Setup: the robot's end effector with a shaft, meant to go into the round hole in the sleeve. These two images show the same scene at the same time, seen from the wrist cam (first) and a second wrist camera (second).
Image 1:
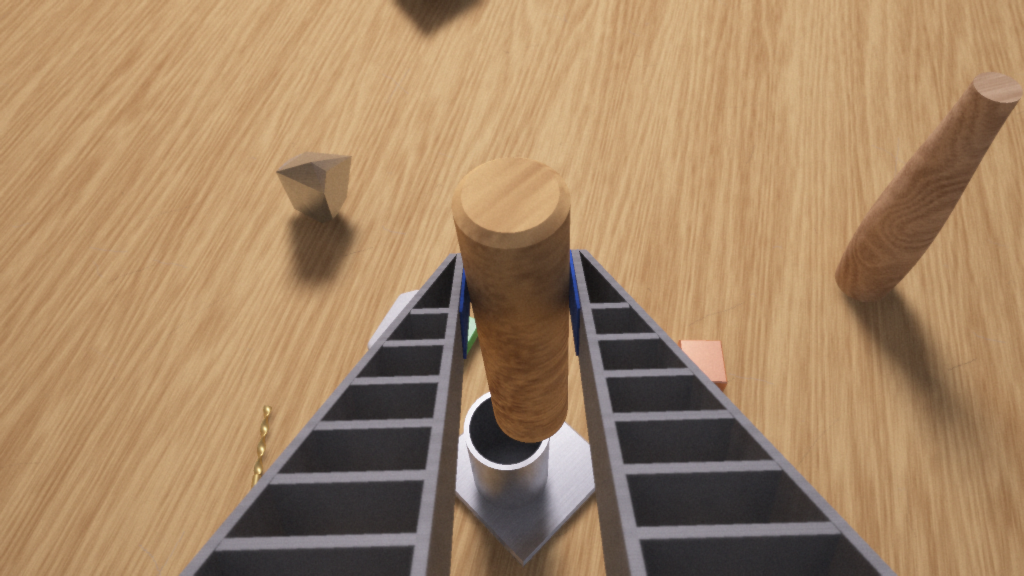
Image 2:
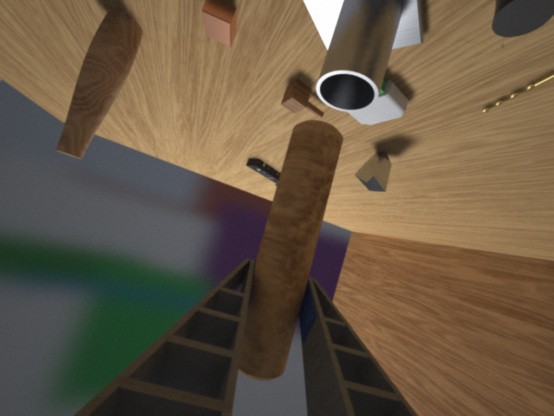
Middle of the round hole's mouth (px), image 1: (507, 427)
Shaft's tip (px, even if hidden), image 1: (531, 410)
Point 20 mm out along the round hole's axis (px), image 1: (505, 402)
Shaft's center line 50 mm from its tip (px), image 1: (522, 325)
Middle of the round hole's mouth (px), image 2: (346, 93)
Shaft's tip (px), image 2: (318, 131)
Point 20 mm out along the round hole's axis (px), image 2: (334, 132)
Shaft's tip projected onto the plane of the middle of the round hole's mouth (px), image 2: (334, 81)
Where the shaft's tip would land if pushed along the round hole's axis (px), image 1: (531, 439)
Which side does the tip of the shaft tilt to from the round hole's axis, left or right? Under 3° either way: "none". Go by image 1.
none
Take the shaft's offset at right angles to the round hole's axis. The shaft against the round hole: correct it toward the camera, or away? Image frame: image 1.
away
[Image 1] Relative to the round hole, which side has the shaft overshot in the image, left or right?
Right
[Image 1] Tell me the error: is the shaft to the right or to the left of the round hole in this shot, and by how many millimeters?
To the right, 7.7 millimeters
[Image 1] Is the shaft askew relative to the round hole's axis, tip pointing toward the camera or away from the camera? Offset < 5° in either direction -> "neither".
neither
